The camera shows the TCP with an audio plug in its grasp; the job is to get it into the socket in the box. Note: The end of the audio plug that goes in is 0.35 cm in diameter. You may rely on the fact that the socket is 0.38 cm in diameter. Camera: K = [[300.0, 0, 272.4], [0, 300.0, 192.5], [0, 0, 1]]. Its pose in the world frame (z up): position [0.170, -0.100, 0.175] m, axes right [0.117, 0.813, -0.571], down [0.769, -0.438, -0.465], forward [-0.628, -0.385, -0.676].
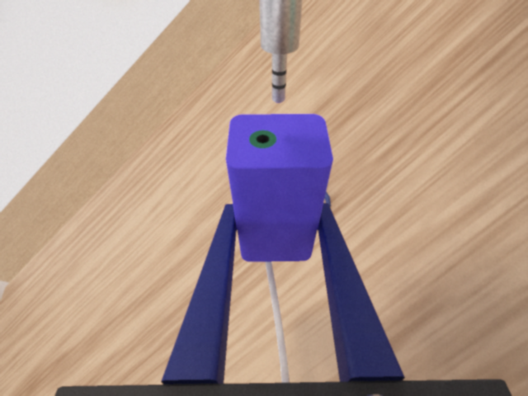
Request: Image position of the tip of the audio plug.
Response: (278, 100)

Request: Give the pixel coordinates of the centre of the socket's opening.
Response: (262, 139)

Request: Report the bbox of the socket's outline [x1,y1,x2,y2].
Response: [256, 134, 269, 143]

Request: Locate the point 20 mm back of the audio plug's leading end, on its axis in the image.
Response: (280, 15)

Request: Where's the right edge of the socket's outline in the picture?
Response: (269, 139)

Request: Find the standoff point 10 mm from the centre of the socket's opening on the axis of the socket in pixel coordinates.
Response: (262, 108)

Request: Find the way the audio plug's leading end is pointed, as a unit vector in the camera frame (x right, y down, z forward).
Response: [-0.01, 0.63, 0.77]

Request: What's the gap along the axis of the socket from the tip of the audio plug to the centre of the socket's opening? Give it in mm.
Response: 10.9 mm

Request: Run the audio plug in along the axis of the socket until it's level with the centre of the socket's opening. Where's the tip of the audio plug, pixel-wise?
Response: (277, 133)

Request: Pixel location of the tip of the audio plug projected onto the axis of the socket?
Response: (262, 105)

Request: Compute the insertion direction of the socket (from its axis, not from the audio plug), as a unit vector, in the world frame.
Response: [0.00, -0.58, -0.81]

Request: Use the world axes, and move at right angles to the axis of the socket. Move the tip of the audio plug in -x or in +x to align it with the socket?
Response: +x

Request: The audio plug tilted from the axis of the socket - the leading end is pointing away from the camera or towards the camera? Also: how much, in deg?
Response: 0.0 degrees

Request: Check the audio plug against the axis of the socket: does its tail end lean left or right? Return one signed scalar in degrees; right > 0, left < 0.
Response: 0.0

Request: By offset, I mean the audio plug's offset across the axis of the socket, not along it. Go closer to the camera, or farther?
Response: Closer.

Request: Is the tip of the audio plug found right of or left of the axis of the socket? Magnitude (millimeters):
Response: Right, 4.2 mm

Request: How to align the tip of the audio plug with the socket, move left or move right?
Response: Left
